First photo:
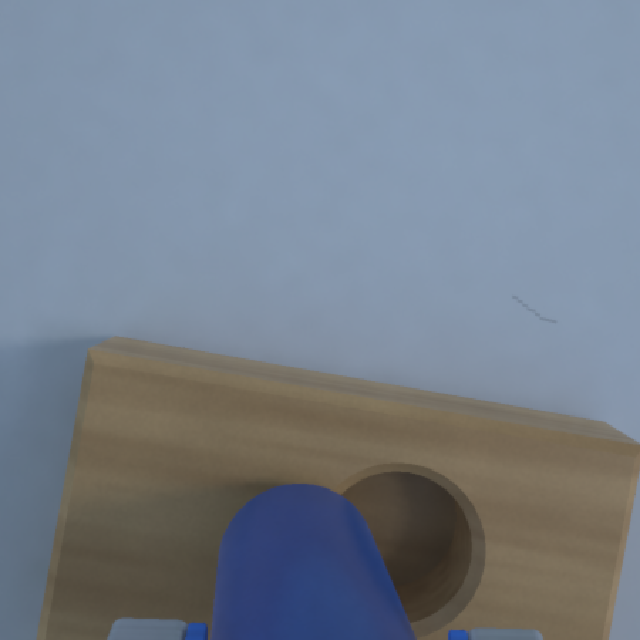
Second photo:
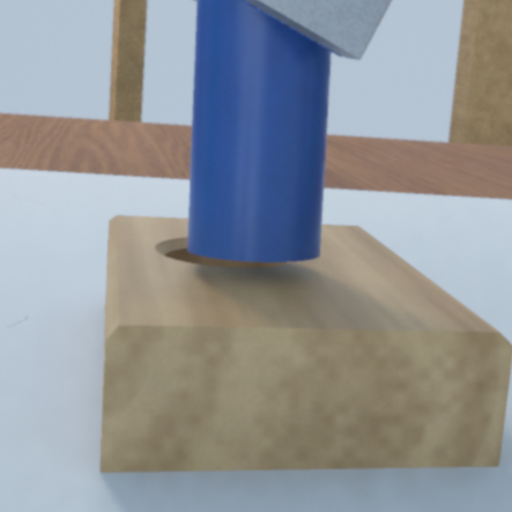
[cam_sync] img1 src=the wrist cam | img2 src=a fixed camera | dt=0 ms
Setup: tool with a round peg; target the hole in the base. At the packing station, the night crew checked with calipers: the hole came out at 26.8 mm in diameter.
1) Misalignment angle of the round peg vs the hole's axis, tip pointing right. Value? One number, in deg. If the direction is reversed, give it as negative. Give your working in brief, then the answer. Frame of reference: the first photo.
Tip at (297, 562)
20 mm back along its center line: (305, 610)
If it were straight, that would be at (294, 611)
The difference has a component of 10.2 px right
At about 6.93 px/mm, that's 10.2 / 6.93 = 1.5 mm
Its back end leans asin(1.5 / 20) = 4° that way, so its tip points left
Final answer: -4
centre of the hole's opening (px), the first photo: (396, 552)
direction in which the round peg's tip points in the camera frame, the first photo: [-0.10, -0.01, 0.99]
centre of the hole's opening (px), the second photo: (226, 251)
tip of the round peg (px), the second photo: (253, 251)
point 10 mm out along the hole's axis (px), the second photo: (229, 205)
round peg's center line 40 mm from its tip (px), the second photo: (263, 47)
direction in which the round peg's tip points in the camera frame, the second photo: [-0.05, 0.99, 0.11]
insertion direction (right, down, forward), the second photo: [-0.08, 0.98, 0.18]
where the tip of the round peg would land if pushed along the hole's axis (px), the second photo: (252, 269)
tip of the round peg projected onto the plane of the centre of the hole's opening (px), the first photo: (297, 554)

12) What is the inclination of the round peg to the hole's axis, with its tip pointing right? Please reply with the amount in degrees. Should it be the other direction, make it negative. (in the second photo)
1

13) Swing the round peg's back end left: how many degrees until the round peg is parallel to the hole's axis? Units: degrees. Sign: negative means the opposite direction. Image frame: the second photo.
-1
